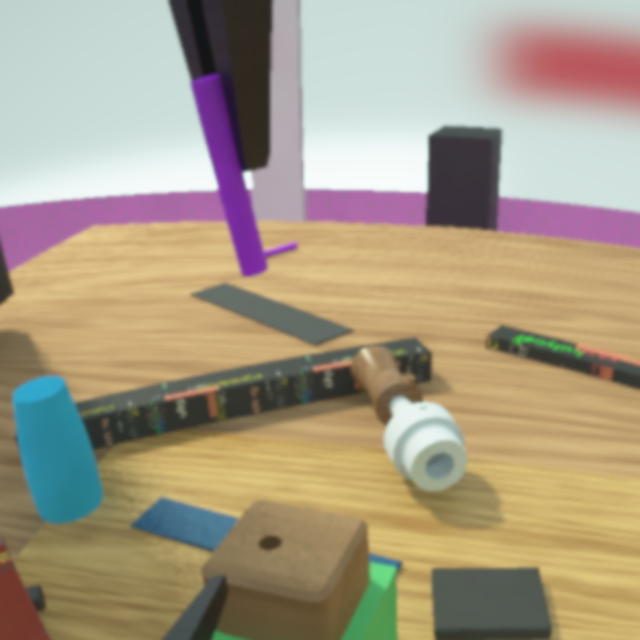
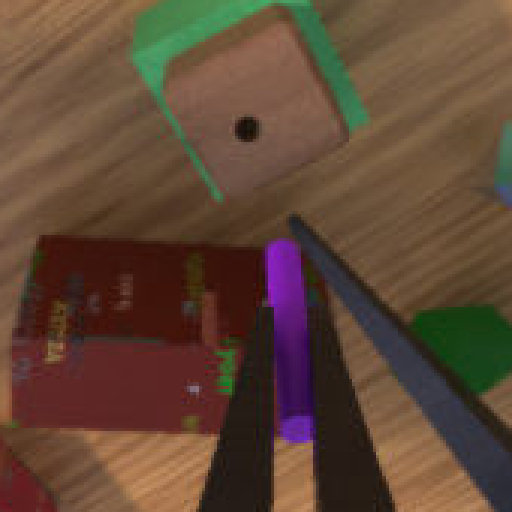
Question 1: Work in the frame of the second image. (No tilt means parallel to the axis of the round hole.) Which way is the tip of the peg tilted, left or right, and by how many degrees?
Right, 3 degrees
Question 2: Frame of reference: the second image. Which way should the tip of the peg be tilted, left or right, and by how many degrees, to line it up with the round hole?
Left, 3 degrees
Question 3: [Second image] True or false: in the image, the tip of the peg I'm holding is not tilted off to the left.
True
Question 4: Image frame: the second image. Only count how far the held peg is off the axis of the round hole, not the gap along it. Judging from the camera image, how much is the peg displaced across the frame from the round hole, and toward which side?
2.0 mm toward the right
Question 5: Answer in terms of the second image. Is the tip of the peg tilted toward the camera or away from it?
toward
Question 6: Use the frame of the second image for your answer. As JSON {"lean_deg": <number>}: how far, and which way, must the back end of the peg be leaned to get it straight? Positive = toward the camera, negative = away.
{"lean_deg": 11}
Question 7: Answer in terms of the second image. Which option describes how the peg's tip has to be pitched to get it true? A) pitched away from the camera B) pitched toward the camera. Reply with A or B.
A
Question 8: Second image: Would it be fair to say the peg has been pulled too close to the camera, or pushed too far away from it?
pulled
